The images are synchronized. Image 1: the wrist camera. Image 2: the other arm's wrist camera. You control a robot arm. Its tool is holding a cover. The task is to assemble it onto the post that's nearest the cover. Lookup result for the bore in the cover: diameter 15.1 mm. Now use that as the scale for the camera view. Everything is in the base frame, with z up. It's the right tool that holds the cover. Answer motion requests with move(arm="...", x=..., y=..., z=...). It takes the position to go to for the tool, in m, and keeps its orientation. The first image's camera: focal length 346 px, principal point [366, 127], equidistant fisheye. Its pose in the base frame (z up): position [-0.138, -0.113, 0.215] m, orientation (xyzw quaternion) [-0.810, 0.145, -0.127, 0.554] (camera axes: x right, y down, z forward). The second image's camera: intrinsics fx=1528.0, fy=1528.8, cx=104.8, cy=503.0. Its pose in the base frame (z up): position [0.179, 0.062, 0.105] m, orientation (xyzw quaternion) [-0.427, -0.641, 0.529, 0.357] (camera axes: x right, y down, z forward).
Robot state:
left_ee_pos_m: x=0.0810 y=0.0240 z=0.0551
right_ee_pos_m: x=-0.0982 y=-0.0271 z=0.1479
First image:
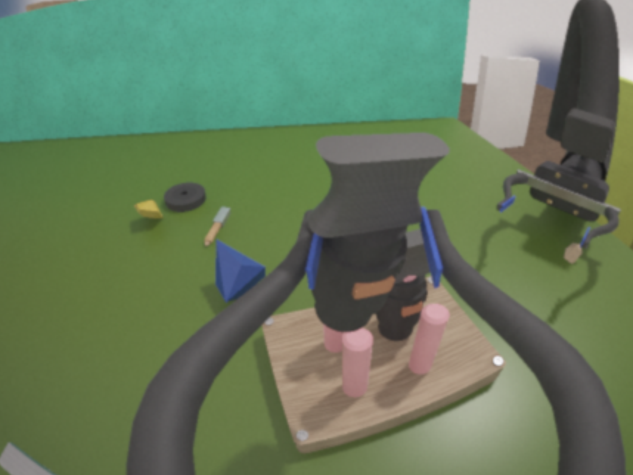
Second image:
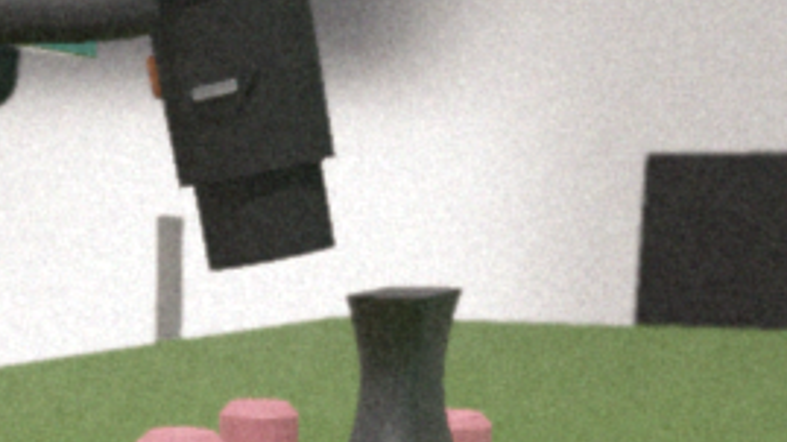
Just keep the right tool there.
move(arm="right", x=-0.0982, y=-0.0271, z=0.1479)
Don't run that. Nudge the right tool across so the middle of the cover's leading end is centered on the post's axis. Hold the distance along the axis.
move(arm="right", x=-0.0910, y=-0.0268, z=0.1479)
